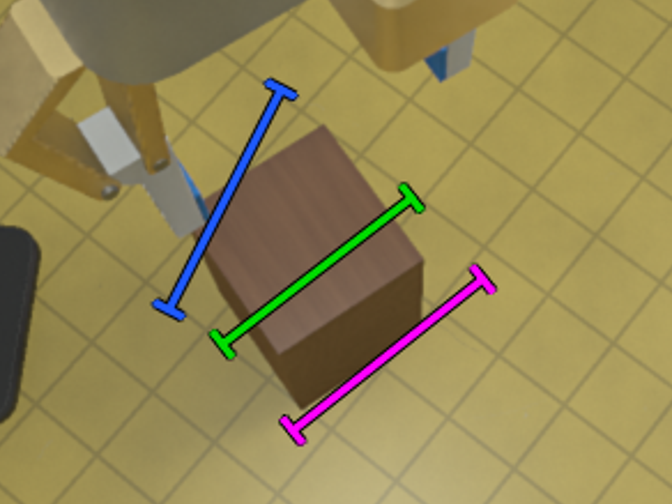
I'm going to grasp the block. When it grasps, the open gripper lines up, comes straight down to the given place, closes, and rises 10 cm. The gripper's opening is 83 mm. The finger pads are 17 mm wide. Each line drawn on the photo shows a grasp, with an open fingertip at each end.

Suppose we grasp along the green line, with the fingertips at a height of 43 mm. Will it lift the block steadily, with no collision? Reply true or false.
true
